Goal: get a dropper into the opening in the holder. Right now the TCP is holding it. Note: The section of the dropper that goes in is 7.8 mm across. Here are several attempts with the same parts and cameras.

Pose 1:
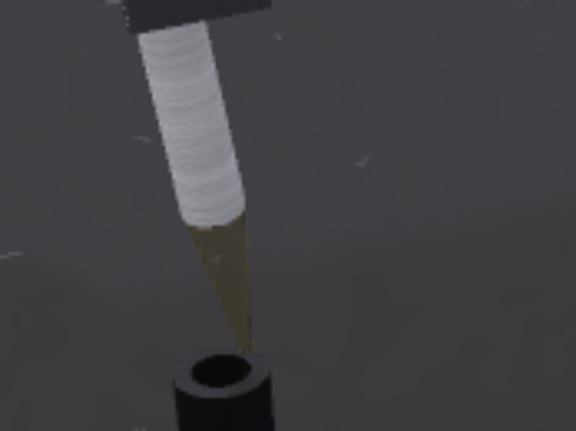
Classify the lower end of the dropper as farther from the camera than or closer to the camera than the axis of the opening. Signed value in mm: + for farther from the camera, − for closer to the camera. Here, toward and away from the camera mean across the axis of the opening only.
1
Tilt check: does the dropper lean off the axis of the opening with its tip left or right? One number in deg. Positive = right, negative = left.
7
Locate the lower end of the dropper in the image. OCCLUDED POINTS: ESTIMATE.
[247, 351]
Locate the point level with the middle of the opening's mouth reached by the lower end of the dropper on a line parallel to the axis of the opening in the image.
[248, 364]
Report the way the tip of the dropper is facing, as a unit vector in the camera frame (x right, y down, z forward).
[0.13, 0.83, 0.54]
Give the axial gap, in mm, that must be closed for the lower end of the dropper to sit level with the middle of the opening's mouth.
2 mm

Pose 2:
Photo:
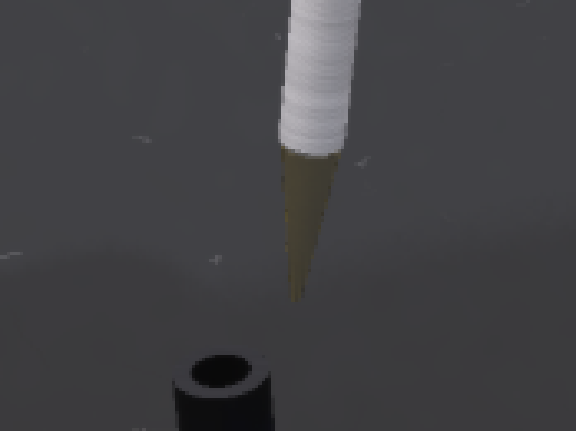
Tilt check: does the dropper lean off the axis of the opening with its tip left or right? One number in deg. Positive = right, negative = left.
-9
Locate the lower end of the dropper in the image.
[295, 299]
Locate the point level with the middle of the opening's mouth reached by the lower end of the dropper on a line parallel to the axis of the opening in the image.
[300, 367]
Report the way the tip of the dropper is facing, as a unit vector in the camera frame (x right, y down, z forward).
[-0.13, 0.90, 0.42]
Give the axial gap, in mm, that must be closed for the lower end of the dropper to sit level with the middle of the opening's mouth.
11 mm

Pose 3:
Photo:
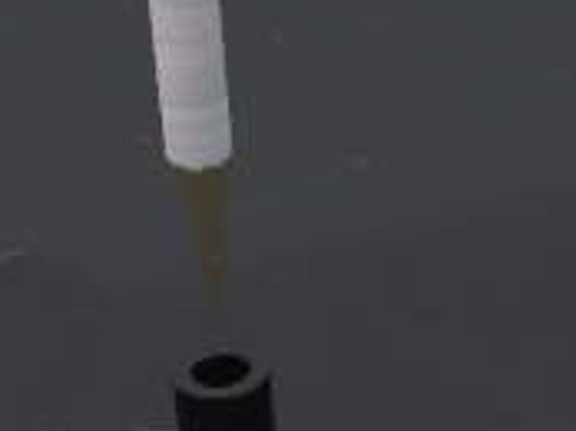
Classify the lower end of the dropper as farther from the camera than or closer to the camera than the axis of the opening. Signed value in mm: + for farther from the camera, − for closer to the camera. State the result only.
0
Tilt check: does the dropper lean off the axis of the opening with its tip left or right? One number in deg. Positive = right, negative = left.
0
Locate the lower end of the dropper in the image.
[214, 306]
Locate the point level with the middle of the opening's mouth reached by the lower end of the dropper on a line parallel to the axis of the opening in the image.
[221, 370]
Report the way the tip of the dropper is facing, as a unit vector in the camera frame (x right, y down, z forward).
[0.02, 0.87, 0.49]
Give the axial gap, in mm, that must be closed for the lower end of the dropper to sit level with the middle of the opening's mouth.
10 mm

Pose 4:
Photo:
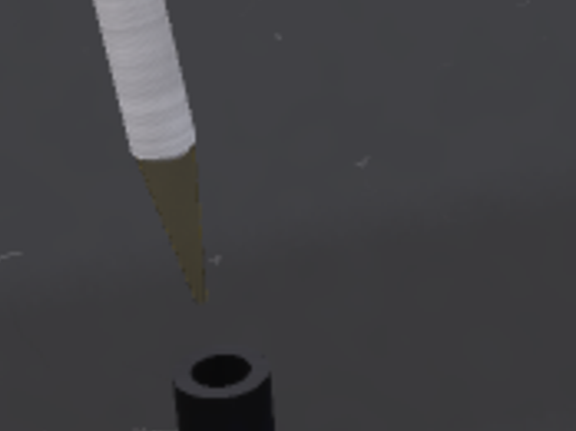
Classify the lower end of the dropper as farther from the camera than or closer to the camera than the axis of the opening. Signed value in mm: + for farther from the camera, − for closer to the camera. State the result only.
0
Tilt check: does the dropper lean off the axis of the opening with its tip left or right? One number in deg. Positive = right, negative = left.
7
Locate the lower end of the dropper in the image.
[201, 300]
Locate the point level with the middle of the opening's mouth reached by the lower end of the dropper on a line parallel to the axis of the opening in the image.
[208, 370]
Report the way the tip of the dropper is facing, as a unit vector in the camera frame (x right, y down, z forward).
[0.14, 0.88, 0.45]
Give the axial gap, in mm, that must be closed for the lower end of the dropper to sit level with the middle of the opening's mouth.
11 mm

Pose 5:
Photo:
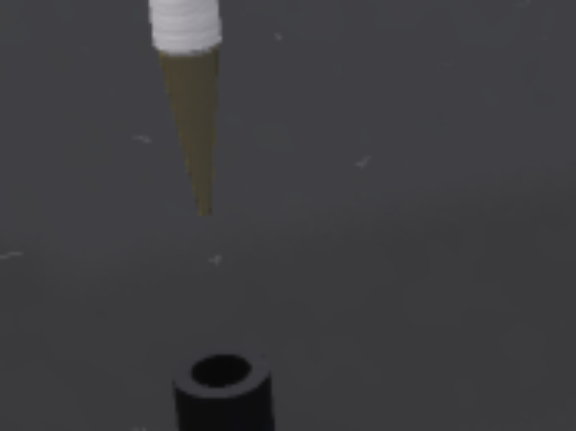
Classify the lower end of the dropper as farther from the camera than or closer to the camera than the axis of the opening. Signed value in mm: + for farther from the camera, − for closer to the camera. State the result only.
0
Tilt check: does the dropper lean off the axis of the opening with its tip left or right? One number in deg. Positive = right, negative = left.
0
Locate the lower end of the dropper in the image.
[205, 213]
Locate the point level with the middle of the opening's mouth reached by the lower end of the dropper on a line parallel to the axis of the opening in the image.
[220, 370]
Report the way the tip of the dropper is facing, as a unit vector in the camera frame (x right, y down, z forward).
[0.05, 0.93, 0.36]
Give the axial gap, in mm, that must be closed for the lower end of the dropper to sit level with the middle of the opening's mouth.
25 mm

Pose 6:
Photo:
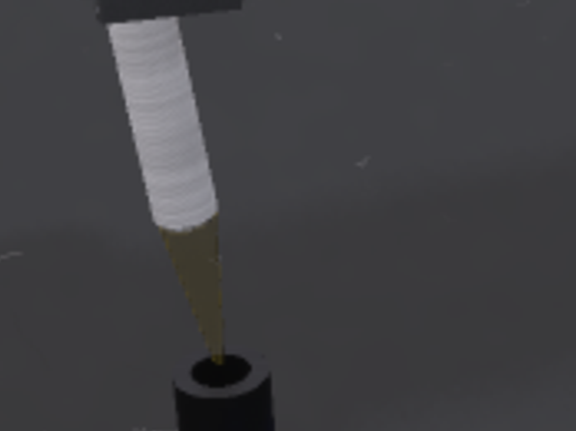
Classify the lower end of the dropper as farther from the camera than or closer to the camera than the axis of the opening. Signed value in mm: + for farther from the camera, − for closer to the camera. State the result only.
0
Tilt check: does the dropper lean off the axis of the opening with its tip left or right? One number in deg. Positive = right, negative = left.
6
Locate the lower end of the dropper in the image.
[219, 361]
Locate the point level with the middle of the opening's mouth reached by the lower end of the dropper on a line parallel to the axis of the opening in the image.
[220, 371]
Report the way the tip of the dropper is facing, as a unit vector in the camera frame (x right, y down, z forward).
[0.13, 0.87, 0.48]
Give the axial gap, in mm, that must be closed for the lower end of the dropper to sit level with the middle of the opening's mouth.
2 mm

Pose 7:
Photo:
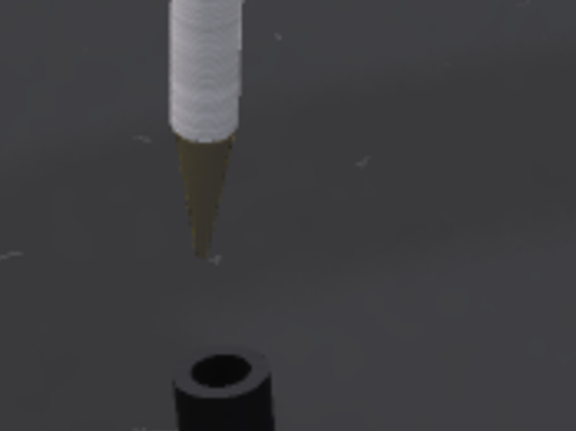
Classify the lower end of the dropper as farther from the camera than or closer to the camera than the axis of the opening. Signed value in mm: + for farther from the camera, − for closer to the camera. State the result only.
4
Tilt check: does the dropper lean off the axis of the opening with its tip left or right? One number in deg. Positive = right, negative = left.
-5
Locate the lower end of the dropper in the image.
[201, 255]
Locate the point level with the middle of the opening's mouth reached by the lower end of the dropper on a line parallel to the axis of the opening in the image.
[212, 357]
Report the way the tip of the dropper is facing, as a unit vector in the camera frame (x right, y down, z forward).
[-0.11, 0.74, 0.67]
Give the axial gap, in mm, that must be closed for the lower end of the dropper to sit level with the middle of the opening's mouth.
17 mm

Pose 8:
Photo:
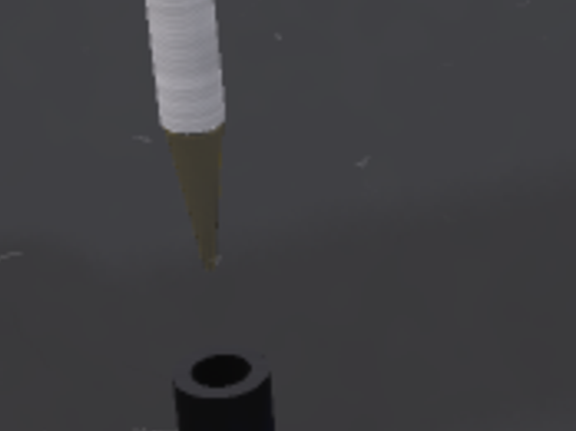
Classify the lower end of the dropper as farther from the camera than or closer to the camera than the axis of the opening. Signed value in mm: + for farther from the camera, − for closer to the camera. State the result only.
7
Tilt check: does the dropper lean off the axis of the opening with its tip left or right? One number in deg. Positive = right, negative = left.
1
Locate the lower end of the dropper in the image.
[210, 267]
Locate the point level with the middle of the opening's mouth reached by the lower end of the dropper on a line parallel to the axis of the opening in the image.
[217, 342]
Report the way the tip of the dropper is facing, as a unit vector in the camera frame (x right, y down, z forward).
[0.02, 0.85, 0.53]
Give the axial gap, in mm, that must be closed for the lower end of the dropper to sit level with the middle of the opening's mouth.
12 mm
